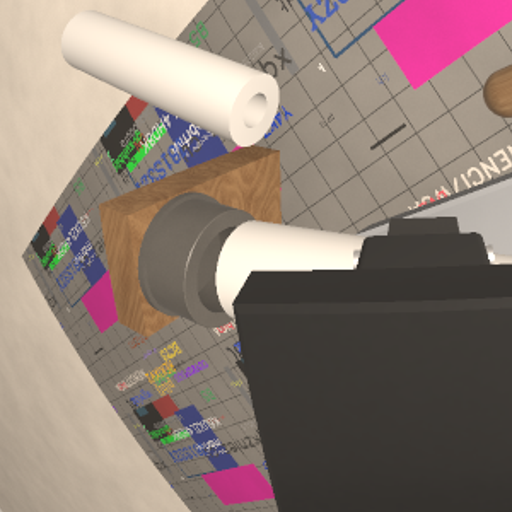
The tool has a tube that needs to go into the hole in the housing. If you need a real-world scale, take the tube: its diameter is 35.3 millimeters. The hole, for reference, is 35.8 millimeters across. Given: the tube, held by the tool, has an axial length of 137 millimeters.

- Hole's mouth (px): [227, 270]
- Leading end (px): [250, 271]
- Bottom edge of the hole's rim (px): [213, 312]
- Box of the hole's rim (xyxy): [196, 226, 255, 312]
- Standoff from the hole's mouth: 26.0 mm
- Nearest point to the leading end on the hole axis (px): [279, 288]
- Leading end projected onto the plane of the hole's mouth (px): [196, 251]
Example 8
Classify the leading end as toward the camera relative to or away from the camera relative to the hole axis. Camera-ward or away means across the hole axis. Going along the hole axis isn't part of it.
Toward
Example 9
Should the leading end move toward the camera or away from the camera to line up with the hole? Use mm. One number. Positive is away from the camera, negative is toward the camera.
21.8
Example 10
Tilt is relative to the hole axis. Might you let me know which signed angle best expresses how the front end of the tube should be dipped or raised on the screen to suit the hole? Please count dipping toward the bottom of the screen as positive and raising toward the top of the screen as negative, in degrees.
-6°
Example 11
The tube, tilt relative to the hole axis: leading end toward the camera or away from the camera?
Away
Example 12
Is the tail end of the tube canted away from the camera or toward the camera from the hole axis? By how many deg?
Toward, 3°
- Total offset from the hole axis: 21.9 mm
